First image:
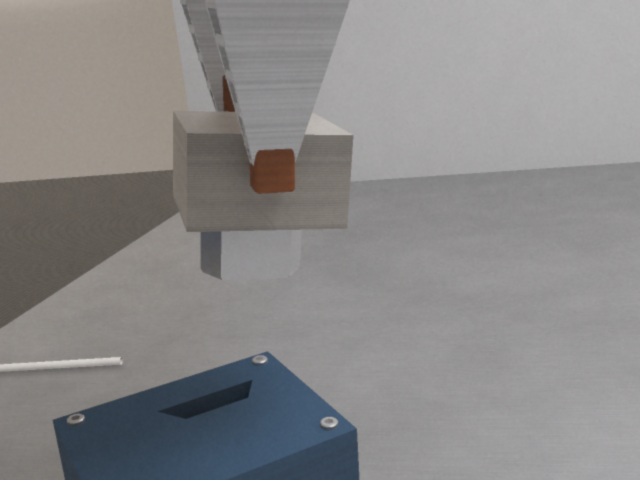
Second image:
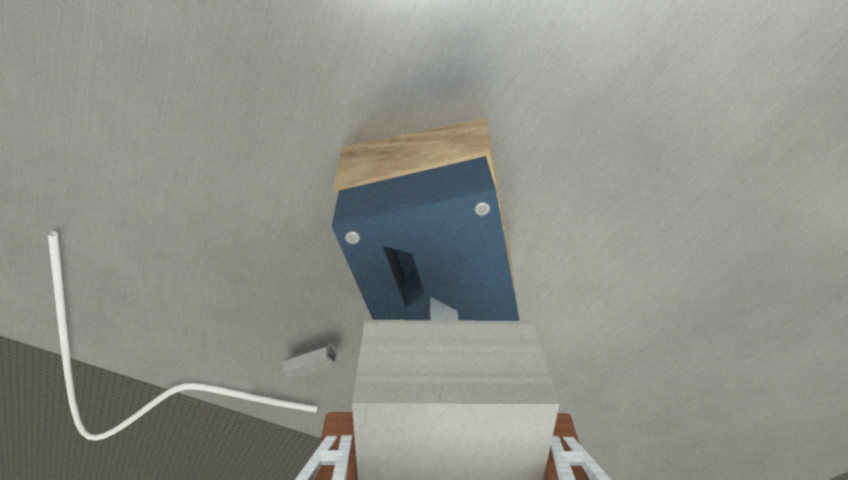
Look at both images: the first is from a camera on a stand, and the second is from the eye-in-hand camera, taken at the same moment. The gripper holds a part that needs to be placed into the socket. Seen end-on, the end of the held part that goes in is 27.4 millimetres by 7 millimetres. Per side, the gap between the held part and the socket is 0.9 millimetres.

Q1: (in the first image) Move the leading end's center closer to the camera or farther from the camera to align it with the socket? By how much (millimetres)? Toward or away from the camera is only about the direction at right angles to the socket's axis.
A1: Farther, 7.8 mm
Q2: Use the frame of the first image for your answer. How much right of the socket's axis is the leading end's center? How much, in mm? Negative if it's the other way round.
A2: 15.3
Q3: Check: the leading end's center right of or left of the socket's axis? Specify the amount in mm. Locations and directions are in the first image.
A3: Right, 15.3 mm
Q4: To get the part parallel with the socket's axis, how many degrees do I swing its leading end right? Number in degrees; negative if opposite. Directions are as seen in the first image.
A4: 7
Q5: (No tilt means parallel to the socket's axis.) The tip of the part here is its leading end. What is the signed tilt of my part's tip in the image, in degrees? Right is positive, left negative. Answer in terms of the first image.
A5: -7°
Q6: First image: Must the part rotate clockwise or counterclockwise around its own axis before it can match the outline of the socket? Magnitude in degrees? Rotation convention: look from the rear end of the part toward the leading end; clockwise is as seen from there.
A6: Counterclockwise, 15°
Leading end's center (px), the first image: (253, 274)
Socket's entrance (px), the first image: (211, 401)
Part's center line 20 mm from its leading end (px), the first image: (255, 202)
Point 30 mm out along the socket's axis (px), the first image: (200, 308)
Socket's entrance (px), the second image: (406, 276)
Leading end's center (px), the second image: (442, 336)
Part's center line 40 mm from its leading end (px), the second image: (450, 470)
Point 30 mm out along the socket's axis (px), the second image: (407, 340)
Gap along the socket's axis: 41.5 mm
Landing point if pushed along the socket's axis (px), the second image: (434, 243)
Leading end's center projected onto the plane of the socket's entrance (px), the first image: (266, 408)
